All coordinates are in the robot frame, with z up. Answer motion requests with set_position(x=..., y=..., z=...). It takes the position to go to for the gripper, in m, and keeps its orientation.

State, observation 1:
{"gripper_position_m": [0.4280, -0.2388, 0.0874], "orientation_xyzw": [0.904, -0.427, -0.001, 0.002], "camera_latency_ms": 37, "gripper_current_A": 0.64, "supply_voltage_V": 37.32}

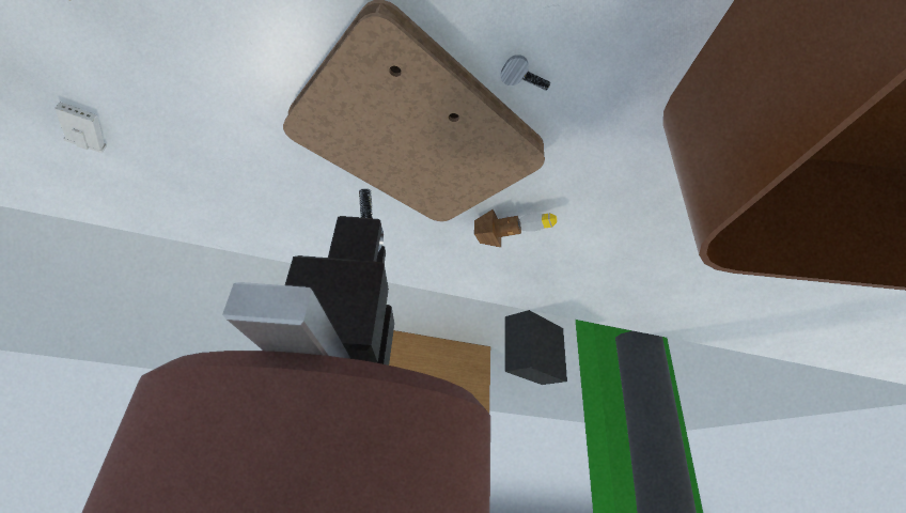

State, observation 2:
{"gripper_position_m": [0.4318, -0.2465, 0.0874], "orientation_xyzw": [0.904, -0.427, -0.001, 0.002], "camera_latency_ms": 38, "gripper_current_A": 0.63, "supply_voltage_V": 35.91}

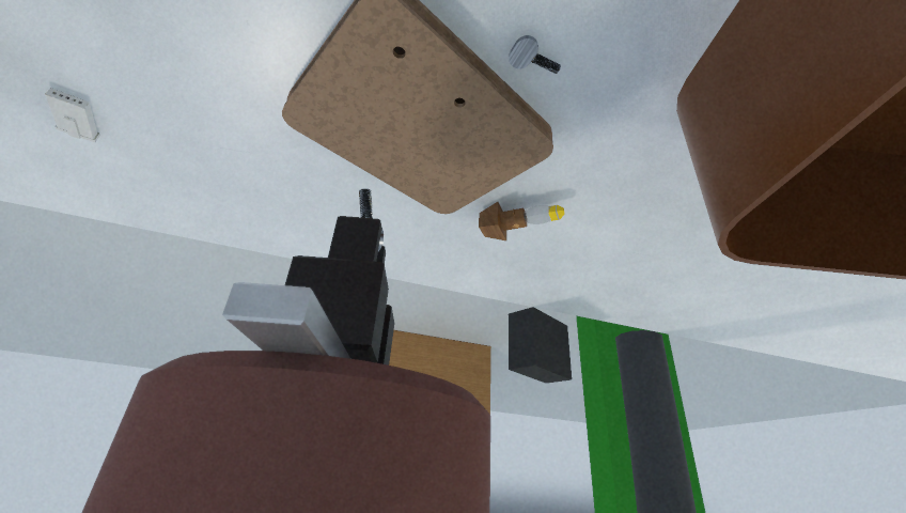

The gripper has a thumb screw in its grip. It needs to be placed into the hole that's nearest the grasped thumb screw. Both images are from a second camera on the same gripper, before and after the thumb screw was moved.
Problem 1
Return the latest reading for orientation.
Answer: [0.904, -0.427, -0.001, 0.002]
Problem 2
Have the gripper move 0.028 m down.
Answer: set_position(x=0.4318, y=-0.2465, z=0.0594)
